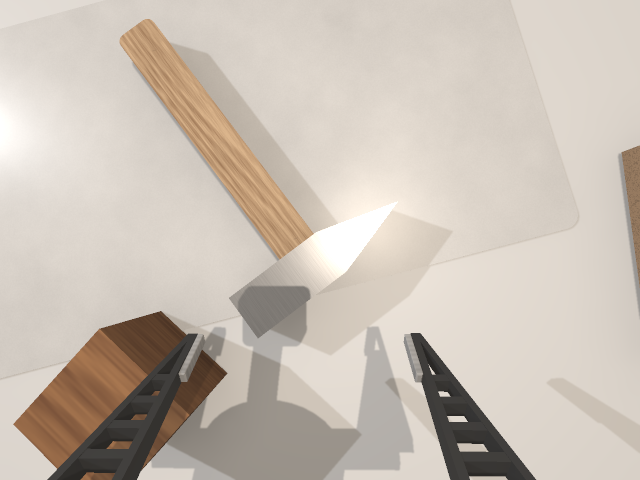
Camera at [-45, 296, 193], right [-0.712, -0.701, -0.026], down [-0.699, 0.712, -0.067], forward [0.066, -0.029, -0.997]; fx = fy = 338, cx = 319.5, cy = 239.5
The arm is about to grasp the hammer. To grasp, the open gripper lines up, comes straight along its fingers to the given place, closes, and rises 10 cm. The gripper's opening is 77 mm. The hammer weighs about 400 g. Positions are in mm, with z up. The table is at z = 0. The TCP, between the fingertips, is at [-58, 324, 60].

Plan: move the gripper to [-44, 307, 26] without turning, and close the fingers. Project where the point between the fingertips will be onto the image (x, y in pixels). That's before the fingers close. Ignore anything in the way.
[311, 276]

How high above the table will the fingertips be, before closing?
26 mm

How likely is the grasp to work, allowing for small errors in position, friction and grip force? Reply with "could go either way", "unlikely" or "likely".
unlikely
